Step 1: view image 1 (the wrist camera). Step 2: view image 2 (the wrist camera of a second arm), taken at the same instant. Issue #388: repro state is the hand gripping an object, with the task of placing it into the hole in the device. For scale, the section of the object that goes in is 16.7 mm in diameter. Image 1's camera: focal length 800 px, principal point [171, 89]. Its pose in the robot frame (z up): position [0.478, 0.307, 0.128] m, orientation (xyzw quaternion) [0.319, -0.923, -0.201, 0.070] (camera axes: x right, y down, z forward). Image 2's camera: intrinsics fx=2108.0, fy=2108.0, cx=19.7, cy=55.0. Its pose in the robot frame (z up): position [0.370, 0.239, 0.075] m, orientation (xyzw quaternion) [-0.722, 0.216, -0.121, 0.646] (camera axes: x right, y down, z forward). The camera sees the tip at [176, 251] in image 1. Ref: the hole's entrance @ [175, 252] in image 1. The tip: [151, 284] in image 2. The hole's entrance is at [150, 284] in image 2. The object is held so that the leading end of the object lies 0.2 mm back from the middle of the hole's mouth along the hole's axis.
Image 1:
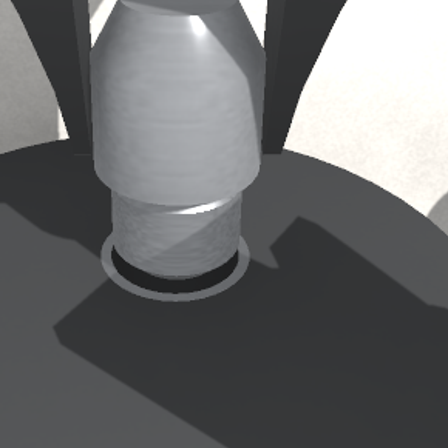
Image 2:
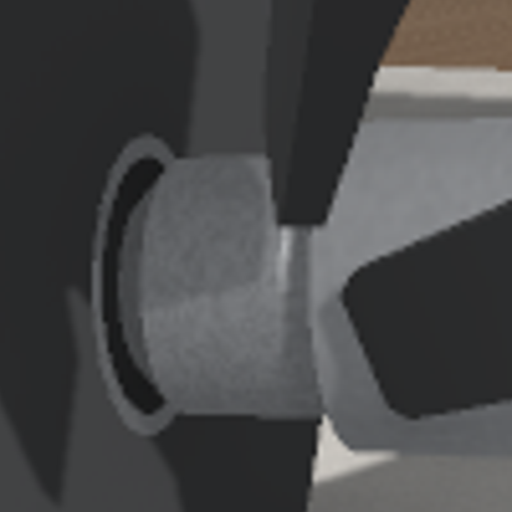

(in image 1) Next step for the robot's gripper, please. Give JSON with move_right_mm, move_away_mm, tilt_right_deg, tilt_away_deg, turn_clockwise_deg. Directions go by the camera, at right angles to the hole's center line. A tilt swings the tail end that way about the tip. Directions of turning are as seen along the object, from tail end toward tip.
{"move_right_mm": -0.1, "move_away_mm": 0.0, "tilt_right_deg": 0, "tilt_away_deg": 0, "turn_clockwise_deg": 0}
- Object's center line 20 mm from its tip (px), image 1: [177, 117]
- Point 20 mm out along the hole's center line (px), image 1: [175, 119]
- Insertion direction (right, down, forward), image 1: [0.00, 0.91, 0.42]
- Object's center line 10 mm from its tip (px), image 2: [297, 285]
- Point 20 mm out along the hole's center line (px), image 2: [449, 286]
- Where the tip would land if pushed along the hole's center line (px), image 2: [149, 284]
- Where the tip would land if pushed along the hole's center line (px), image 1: [176, 252]

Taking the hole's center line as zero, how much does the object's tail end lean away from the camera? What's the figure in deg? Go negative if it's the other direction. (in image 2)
0
